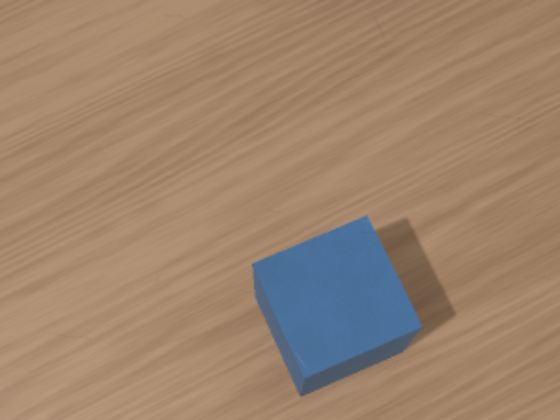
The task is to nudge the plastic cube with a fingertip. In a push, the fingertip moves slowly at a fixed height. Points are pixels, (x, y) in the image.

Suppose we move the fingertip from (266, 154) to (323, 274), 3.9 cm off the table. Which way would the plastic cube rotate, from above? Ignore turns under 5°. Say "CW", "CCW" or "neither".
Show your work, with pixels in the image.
In the image, it goes mostly down.
The center of mass is at (332, 310). Projected to the push's height, it's at (335, 299).
The push's line passes through the center of mass.
Pushing down, through the center of mass, slides it with almost no turn.
Answer: neither
